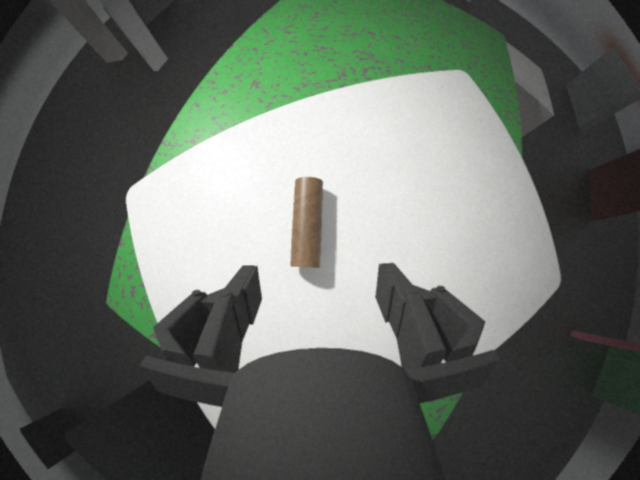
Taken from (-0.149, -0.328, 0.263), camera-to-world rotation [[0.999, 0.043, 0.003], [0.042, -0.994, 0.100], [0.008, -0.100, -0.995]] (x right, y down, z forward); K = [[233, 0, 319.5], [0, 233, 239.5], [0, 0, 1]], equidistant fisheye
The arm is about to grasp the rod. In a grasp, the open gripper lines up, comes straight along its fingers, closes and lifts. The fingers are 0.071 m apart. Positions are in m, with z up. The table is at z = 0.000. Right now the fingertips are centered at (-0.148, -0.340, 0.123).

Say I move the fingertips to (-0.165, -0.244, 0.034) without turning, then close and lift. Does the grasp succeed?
No.

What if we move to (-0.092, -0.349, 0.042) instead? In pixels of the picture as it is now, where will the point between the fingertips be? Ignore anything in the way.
(376, 286)

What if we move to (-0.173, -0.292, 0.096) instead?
(286, 212)

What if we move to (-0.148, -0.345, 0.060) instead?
(318, 283)

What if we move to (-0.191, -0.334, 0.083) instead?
(263, 268)

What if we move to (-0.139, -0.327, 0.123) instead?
(334, 261)

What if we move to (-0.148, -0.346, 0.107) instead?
(318, 290)

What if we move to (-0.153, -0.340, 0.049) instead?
(313, 275)

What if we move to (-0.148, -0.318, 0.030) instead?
(319, 253)
